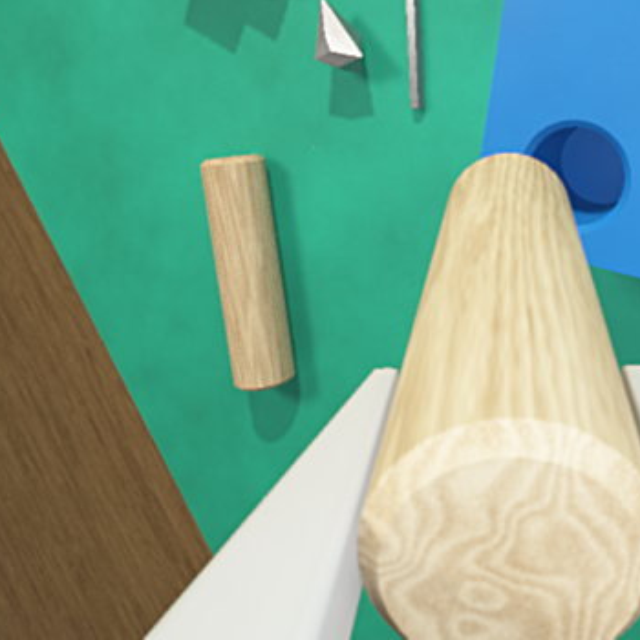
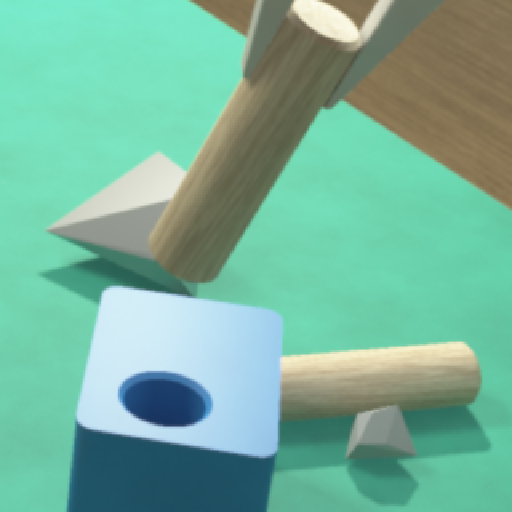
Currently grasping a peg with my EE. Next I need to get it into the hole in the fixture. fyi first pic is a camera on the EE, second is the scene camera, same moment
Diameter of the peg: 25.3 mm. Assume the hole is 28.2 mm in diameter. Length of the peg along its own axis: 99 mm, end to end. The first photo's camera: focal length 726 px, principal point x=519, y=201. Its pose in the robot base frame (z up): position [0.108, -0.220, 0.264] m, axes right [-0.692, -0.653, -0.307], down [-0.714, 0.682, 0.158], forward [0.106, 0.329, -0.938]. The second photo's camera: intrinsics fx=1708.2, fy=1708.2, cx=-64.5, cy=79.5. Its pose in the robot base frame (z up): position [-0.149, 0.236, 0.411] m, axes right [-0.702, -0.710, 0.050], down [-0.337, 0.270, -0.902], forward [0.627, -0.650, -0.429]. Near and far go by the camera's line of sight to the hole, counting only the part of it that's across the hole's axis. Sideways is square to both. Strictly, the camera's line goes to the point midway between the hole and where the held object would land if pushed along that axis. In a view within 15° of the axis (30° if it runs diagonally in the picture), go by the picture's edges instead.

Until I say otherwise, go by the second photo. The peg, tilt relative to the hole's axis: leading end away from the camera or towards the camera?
away
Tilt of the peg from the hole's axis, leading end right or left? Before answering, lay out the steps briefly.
Leading end at x=181, y=260
50 mm back along its center line: x=251, y=143
If it were straight, that would be at x=198, y=123
The difference has a component of 54.4 px right
At about 3.25 px/mm, that's 54.4 / 3.25 = 16.7 mm
Its rear end leans asin(16.7 / 50) = 20° that way, so its leading end points left
Answer: left
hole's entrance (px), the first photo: x=573, y=177
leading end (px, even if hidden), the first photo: x=508, y=210
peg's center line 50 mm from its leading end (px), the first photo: x=509, y=311
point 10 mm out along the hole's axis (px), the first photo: x=564, y=182
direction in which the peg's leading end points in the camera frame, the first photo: [-0.02, -0.28, 0.96]
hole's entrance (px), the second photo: x=165, y=398
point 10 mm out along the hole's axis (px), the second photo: x=168, y=374
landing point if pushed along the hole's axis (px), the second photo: x=163, y=398
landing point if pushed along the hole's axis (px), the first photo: x=571, y=177
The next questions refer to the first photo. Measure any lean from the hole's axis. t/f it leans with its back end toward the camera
true
